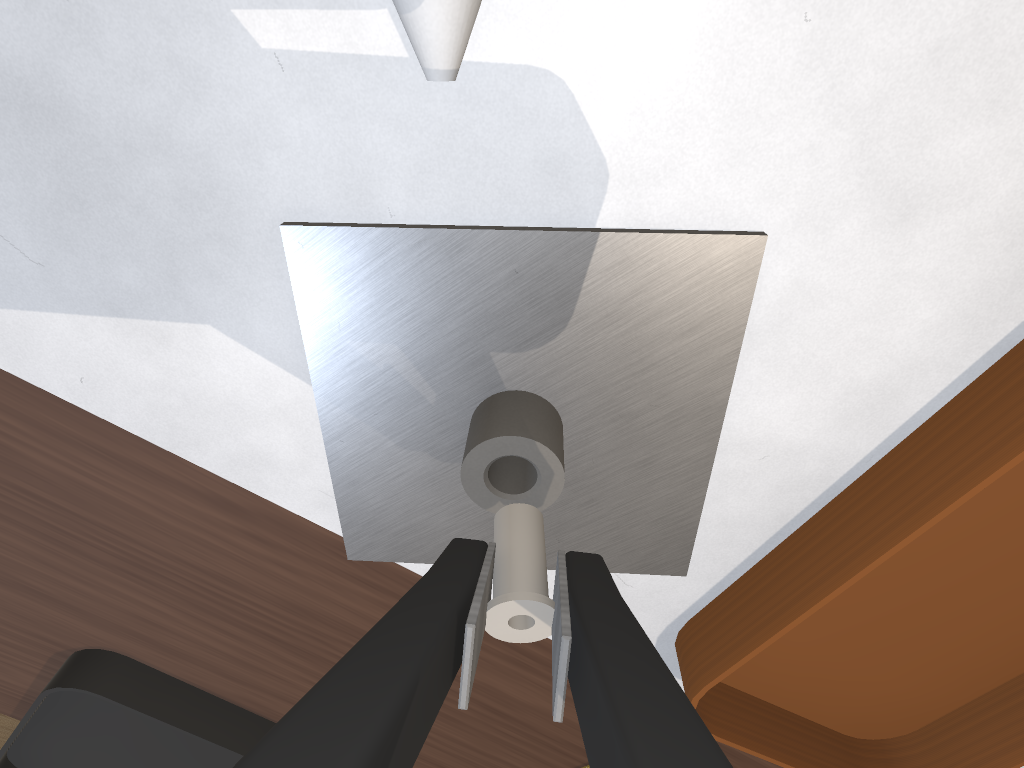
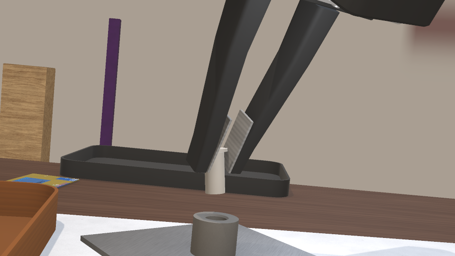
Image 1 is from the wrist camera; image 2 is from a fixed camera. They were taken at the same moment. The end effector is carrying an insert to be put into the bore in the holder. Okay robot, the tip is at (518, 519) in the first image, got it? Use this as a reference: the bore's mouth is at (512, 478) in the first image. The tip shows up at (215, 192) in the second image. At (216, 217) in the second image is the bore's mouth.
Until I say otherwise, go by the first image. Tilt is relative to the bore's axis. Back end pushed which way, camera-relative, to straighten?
Toward the camera.
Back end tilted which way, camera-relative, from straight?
Away from the camera.
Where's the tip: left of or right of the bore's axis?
Right
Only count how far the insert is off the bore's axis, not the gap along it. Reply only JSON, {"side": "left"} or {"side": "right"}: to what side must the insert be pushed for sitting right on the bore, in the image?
{"side": "left"}
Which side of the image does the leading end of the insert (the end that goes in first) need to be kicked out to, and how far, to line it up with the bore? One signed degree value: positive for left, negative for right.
-4°
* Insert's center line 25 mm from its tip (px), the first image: (521, 606)
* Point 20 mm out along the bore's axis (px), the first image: (508, 529)
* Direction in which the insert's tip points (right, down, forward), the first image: [-0.01, -0.60, 0.80]
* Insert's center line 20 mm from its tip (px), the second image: (214, 162)
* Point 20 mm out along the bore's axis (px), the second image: (218, 187)
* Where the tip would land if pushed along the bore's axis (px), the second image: (212, 217)
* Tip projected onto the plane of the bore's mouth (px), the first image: (521, 478)
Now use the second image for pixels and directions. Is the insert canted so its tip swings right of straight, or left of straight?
Right
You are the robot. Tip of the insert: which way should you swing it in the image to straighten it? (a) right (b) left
b
